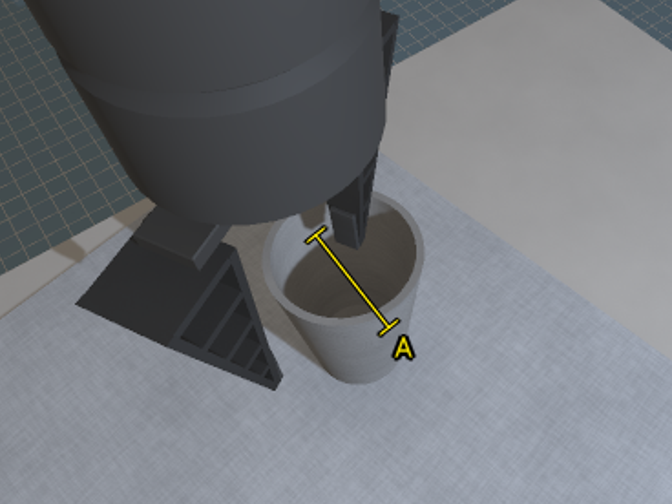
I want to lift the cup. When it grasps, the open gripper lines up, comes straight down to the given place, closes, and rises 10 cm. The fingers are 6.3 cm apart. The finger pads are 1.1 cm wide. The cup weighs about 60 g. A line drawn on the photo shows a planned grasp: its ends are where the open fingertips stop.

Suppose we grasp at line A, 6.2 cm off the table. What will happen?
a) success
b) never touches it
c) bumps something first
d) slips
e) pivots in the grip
c
